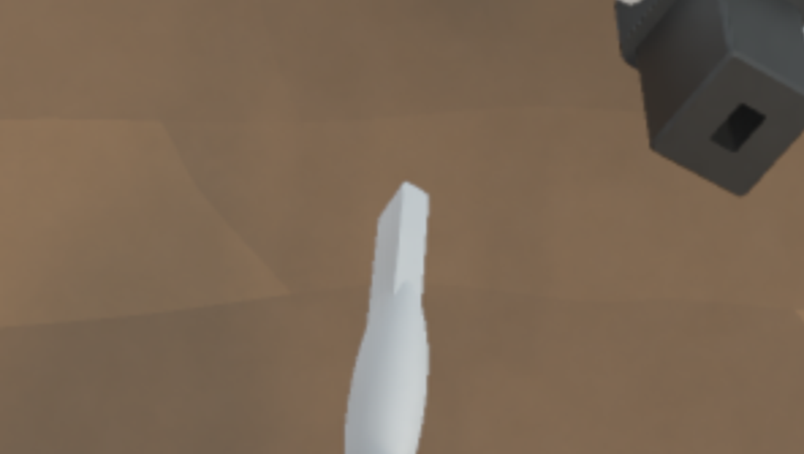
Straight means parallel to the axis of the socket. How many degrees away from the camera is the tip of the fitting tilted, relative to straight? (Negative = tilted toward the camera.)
4°
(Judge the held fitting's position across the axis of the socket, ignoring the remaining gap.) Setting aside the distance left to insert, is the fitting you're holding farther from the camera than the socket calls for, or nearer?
Nearer
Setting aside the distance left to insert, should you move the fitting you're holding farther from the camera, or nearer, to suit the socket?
Farther
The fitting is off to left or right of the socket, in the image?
Left
